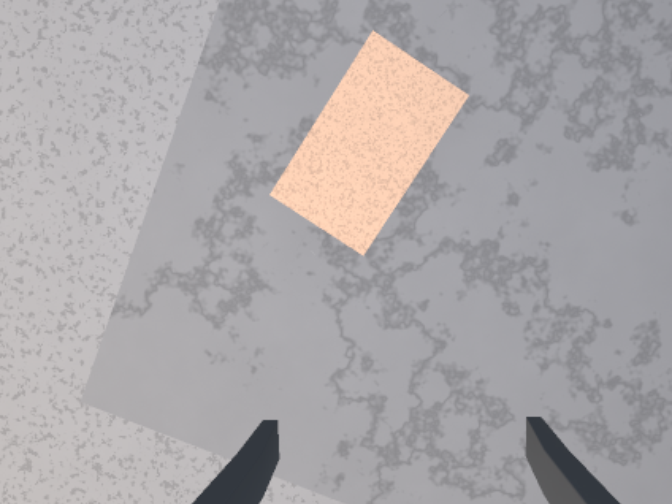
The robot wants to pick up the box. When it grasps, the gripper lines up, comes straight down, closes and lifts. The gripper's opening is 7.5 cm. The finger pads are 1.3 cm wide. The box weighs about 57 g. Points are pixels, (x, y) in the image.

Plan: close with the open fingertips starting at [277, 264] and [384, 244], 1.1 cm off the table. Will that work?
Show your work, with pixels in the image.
Way in: clear.
The fingers overlap it by 1.5 cm from their tips.
They only catch its edge, so the first finger pushes it aside.
Answer: No.
